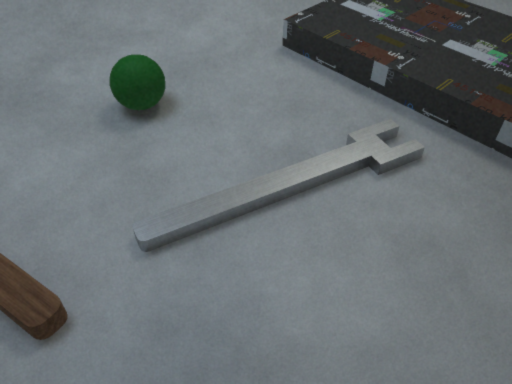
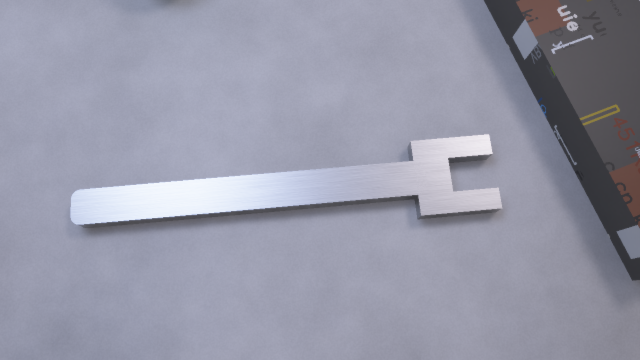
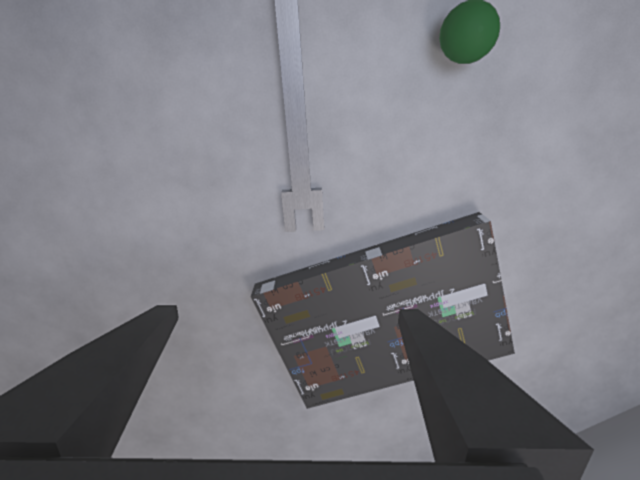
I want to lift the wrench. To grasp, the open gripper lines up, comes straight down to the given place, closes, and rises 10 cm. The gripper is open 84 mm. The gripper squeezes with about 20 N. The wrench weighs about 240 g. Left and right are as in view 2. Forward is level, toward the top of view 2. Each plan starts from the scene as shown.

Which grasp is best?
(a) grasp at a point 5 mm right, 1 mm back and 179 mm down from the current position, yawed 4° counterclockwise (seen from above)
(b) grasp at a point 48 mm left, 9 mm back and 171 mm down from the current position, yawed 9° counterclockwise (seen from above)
(a)

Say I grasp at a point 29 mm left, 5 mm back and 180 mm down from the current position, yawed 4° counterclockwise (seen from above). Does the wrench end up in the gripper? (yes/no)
yes

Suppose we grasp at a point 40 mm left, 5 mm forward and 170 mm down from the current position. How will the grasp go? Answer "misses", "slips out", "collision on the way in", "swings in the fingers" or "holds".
misses

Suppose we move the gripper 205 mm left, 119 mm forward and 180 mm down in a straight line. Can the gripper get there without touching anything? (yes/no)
yes

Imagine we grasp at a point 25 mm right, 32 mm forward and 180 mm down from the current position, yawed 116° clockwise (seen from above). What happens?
A finger hits the book on the way in.
